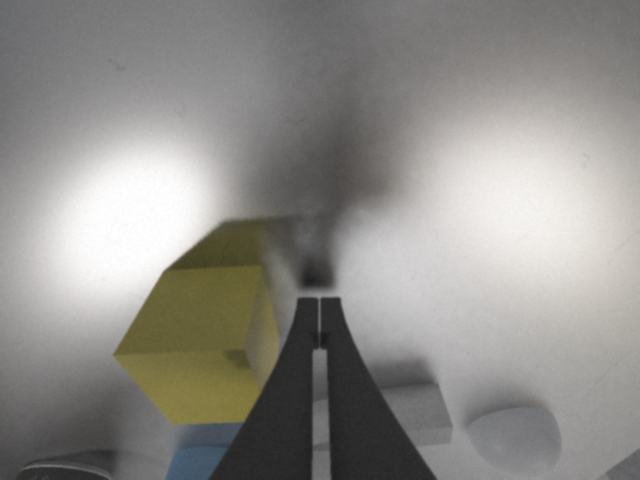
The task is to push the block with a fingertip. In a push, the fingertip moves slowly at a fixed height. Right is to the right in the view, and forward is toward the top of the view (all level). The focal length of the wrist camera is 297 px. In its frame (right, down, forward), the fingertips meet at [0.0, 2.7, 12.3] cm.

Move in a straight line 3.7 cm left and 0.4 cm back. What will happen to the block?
It slides, and turns counterclockwise by about 20° (seen from above).

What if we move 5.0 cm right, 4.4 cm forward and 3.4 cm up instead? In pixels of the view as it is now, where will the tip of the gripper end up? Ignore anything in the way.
[532, 290]

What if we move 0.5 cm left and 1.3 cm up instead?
[307, 332]
